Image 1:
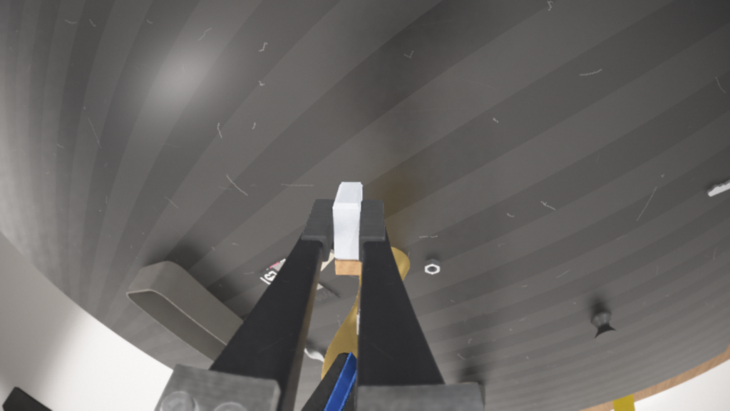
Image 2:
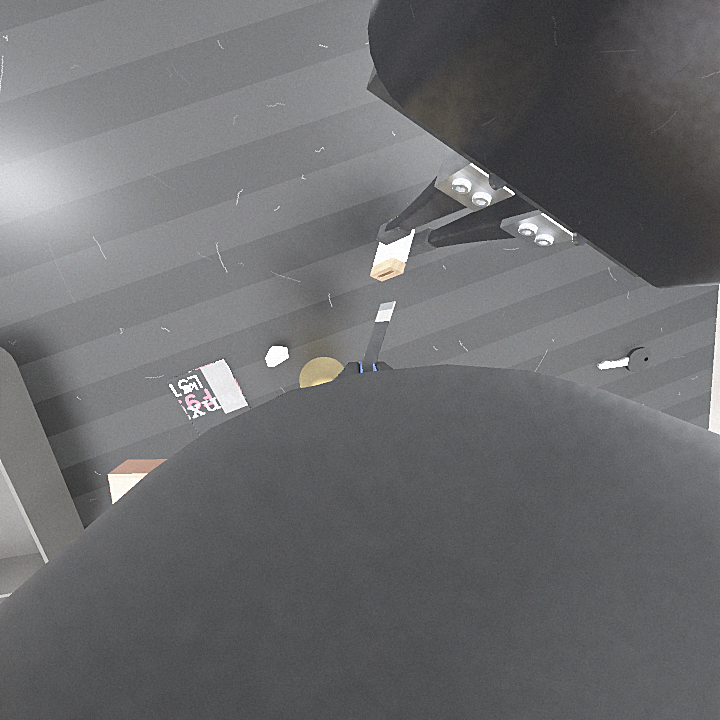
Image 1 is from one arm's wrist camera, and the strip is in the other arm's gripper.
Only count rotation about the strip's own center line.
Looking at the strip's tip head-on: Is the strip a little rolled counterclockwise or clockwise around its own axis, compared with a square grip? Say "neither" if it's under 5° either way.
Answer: counterclockwise
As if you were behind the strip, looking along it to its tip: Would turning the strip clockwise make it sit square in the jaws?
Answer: no
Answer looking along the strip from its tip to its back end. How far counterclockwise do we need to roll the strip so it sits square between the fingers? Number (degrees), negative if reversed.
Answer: -21
